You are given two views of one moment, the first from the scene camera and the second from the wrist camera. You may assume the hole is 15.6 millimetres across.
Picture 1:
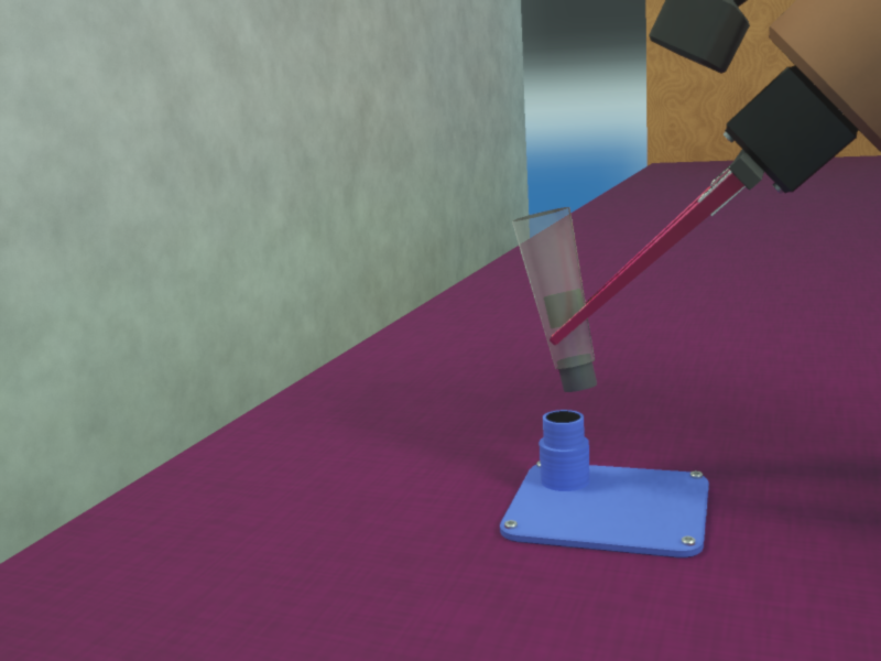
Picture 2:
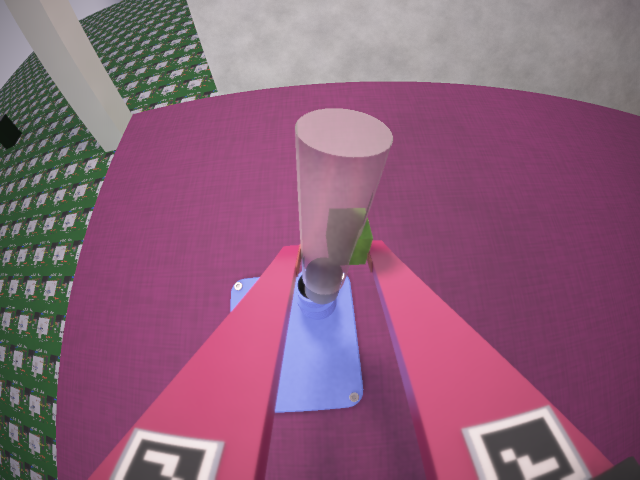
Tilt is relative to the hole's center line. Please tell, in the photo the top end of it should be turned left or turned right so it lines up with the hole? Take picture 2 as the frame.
left
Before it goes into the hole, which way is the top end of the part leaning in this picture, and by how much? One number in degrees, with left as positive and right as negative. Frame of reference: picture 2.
-10°
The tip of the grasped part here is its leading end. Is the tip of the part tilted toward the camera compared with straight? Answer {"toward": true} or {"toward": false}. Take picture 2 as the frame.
{"toward": true}
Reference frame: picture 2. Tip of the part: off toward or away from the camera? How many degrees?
Toward, 12°
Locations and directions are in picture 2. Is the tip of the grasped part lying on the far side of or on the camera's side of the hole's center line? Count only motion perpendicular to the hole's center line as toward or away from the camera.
Camera's side
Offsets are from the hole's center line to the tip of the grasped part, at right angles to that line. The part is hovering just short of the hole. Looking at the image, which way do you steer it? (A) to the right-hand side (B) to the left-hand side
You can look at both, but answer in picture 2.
B
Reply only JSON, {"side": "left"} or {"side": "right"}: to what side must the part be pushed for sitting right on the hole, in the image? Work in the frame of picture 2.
{"side": "left"}
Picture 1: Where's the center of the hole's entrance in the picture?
[563, 417]
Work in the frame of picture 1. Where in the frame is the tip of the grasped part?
[580, 388]
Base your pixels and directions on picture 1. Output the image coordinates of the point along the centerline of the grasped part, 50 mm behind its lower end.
[555, 279]
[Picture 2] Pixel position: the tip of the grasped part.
[321, 290]
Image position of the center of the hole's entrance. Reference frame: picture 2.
[313, 284]
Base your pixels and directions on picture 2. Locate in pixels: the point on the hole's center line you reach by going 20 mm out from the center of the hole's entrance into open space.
[309, 269]
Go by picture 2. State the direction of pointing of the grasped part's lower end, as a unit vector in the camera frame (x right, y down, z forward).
[-0.07, 0.65, 0.76]
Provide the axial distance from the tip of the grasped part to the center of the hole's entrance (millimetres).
12 mm
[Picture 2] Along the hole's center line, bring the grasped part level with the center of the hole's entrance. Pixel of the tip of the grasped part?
[323, 297]
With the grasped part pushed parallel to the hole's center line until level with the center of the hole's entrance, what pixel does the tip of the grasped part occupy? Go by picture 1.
[581, 414]
